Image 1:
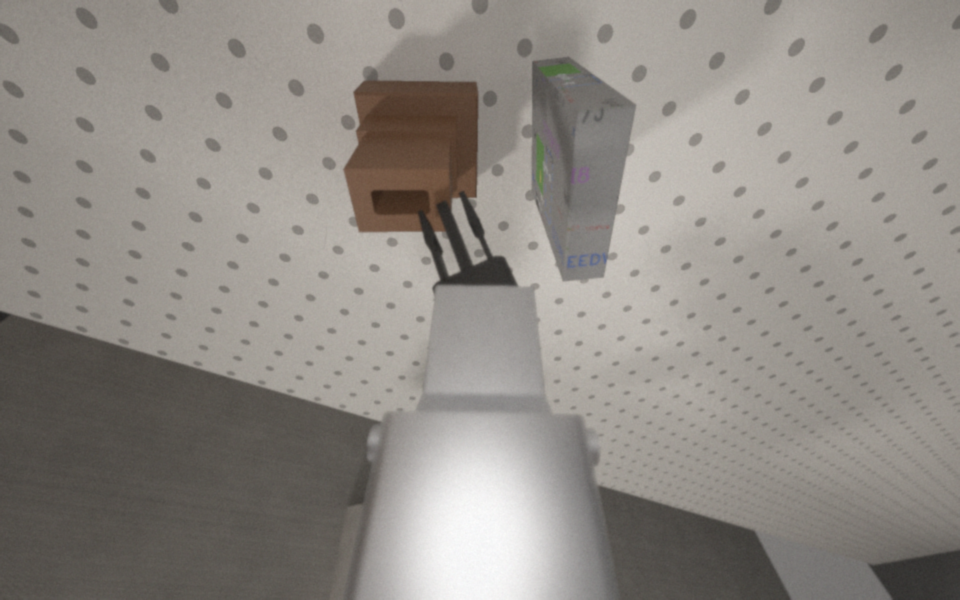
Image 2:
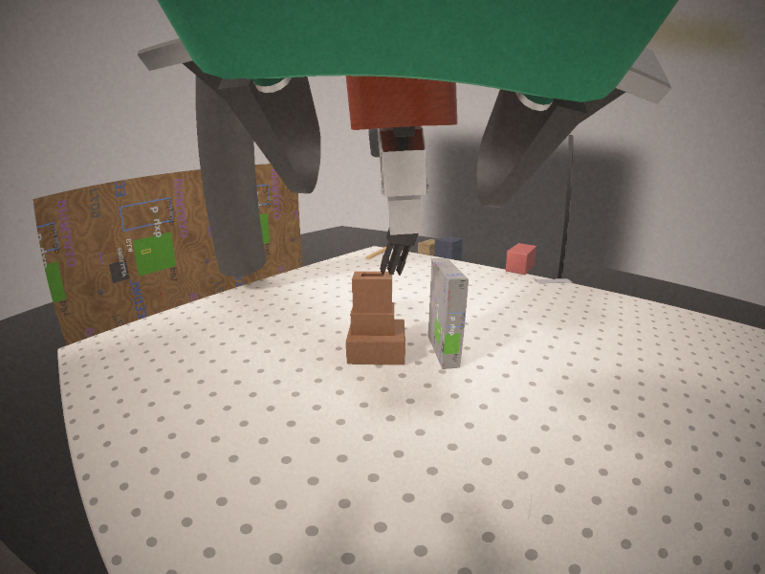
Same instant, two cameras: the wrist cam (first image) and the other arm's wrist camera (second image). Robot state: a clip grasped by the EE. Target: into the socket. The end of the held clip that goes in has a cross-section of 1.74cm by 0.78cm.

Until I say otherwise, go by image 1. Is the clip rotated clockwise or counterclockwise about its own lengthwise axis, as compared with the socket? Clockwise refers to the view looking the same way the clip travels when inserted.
counterclockwise
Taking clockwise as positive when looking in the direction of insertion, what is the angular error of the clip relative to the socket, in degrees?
-19.7°
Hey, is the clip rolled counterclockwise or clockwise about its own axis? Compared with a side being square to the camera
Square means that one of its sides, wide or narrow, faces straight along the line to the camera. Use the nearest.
counterclockwise
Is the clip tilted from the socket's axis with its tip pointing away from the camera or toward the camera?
toward
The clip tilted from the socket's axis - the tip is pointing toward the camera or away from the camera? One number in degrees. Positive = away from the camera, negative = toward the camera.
-10.9
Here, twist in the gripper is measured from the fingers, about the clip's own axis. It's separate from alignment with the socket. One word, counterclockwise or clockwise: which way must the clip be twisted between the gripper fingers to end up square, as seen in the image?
clockwise
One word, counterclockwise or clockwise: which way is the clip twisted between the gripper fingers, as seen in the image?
counterclockwise
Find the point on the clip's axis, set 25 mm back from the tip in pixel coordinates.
(468, 270)
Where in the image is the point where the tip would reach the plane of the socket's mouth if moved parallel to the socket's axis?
(444, 205)
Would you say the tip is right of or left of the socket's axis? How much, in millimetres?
right, 13.6 mm
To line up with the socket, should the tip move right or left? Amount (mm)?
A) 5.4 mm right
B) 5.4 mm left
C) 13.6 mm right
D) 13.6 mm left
D
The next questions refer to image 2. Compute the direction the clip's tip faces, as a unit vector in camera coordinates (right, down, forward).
[-0.25, 0.79, 0.55]
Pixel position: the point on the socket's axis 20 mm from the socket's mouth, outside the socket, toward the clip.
(372, 250)
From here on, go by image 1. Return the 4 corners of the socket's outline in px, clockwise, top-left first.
(369, 190), (428, 190), (430, 214), (374, 214)
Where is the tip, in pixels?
(444, 209)
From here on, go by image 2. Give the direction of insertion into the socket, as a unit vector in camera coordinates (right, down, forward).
[0.01, 0.94, 0.33]
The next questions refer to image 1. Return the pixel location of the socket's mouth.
(401, 202)
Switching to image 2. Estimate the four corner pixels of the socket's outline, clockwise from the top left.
(361, 273), (384, 273), (383, 276), (360, 276)
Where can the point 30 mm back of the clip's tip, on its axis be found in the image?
(401, 239)
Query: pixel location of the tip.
(390, 272)
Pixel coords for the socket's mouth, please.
(372, 274)
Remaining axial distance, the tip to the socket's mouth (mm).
2.7 mm
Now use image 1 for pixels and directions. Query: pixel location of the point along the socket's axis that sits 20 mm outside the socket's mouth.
(392, 237)
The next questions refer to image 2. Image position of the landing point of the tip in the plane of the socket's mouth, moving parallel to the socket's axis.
(390, 275)
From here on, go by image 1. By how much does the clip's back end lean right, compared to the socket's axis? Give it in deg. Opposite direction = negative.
18.9
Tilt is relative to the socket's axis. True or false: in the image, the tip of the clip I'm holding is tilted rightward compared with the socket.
False
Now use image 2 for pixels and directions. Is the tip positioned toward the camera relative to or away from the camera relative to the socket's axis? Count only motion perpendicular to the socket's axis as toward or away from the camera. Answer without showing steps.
toward
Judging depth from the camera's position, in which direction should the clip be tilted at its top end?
Away from the camera's position
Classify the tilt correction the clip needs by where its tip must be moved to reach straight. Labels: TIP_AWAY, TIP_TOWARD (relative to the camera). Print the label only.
TIP_TOWARD
